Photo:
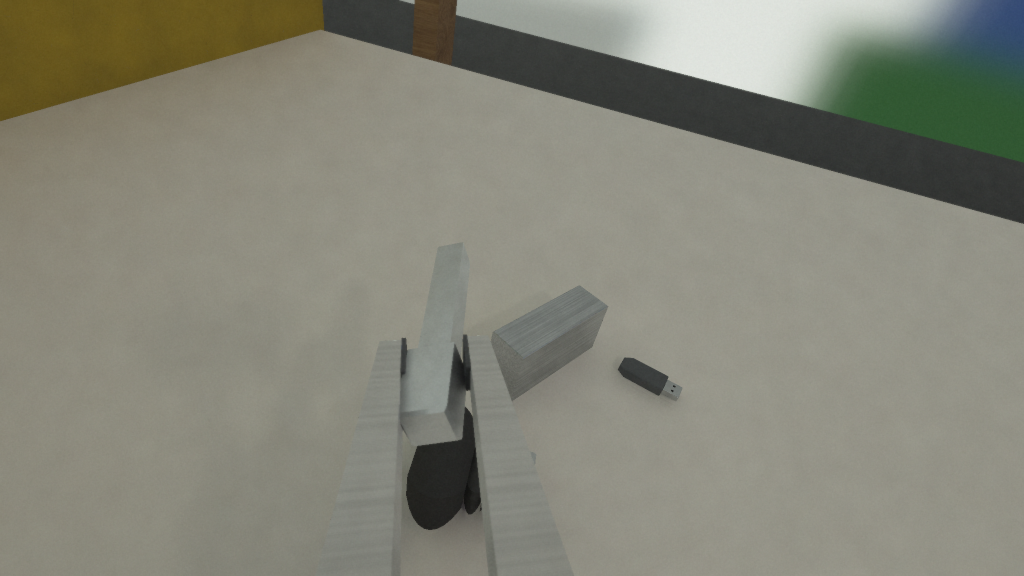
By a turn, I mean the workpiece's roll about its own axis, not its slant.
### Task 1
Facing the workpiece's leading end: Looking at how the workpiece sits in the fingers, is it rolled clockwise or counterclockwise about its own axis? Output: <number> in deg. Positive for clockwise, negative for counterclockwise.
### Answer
16.0
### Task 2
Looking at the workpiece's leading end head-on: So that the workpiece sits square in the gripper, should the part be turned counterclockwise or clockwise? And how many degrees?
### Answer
16.0° counterclockwise
